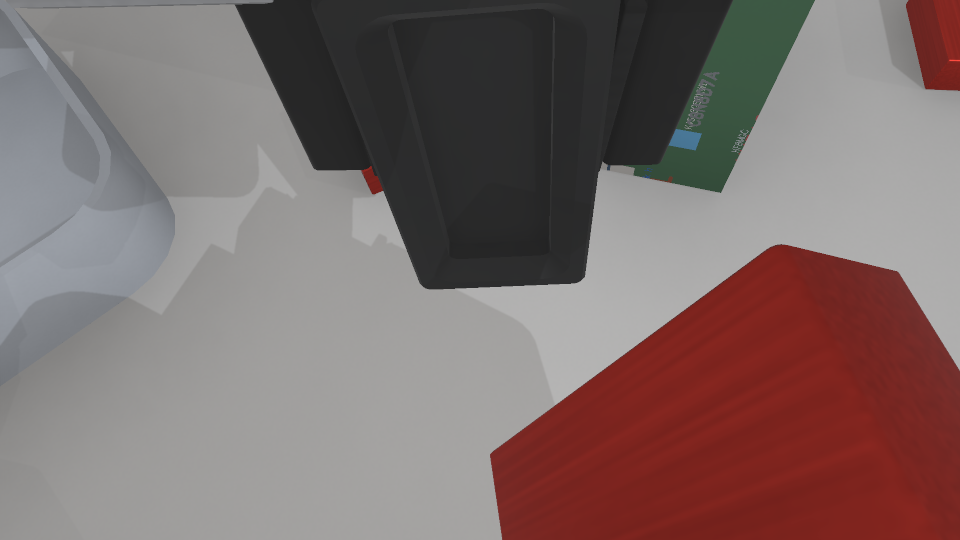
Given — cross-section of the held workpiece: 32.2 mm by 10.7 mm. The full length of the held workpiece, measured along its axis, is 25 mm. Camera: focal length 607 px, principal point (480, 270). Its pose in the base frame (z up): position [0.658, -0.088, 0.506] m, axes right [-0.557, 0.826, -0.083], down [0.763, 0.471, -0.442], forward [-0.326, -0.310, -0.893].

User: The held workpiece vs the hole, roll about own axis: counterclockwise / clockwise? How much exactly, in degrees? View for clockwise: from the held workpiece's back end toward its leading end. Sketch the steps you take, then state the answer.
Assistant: Across its leading end, its midline runs from (538, 455) to (844, 256)
Matched to the hole, that would run from (627, 447) to (695, 257)
So it's rolled about 32° clockwise
=> Clockwise, 32°

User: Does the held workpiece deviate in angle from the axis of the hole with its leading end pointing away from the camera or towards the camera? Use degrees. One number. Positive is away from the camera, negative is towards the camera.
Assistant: 4

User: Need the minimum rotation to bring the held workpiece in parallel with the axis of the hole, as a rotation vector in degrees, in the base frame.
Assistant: [-2, 4, -8]

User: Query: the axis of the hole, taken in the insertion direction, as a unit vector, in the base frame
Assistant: [-0.83, -0.56, -0.04]

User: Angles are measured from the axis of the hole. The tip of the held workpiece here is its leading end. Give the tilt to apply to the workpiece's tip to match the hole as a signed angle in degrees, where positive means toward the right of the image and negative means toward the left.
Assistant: +8°

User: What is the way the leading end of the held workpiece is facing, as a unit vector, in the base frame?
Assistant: [-0.73, -0.67, -0.11]
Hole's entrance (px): (488, 185)
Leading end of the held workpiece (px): (651, 381)
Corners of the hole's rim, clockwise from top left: (382, 41), (557, 28), (551, 270), (449, 274)
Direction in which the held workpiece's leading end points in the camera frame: [-0.14, -0.83, 0.55]
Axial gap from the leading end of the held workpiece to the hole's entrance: 18.7 mm
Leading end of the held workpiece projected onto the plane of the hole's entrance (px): (621, 173)
